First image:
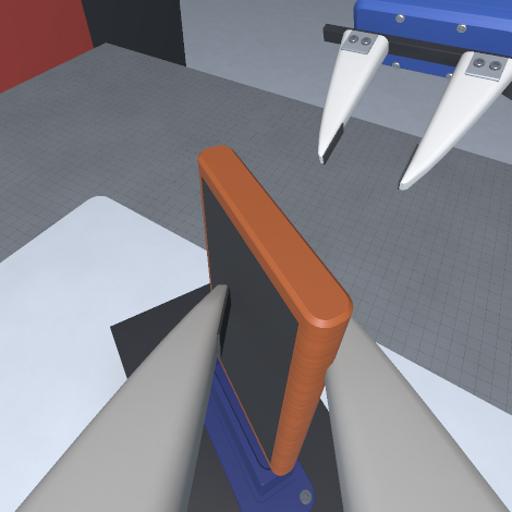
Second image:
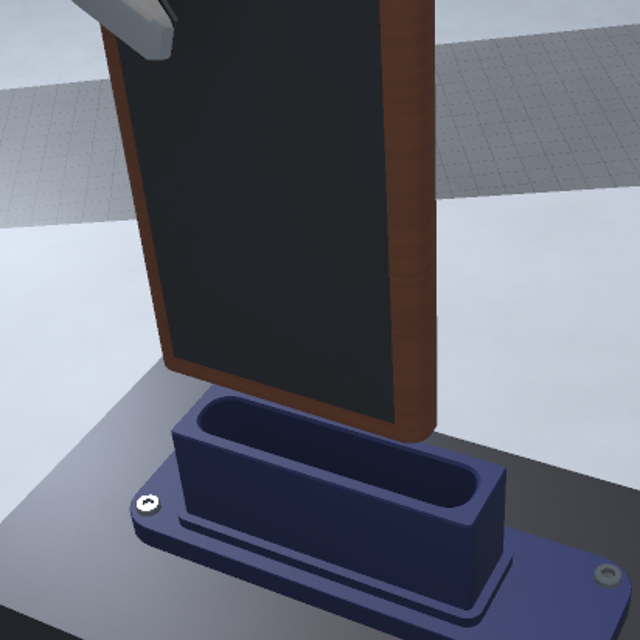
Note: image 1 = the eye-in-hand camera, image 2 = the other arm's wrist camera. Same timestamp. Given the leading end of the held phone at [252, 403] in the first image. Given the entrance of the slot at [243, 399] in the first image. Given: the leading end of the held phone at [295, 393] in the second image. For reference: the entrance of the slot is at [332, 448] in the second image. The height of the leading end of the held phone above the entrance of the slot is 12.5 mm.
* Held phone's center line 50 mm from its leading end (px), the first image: [255, 351]
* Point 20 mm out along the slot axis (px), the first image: [243, 382]
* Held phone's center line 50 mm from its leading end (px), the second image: [271, 164]
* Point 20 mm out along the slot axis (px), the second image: [326, 369]
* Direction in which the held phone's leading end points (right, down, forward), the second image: [0.08, 0.76, 0.65]
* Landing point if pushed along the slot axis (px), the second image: [300, 441]
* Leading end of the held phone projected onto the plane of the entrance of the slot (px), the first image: [252, 413]
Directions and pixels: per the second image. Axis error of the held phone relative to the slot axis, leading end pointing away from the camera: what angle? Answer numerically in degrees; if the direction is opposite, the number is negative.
0
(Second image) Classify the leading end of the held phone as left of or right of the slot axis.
Left
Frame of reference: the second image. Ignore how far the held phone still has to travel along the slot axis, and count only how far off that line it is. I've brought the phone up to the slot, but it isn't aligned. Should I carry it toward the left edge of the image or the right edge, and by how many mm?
The right edge, 6.4 mm
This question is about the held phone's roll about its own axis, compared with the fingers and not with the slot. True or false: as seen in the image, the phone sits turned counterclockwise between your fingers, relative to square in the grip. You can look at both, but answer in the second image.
True
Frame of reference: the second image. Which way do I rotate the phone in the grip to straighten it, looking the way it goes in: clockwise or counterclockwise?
clockwise
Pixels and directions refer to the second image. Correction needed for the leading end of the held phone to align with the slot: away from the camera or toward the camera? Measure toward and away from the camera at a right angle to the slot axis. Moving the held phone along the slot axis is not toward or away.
Toward
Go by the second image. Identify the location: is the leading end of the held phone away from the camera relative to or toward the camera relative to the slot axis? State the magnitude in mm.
Away, 3.0 mm
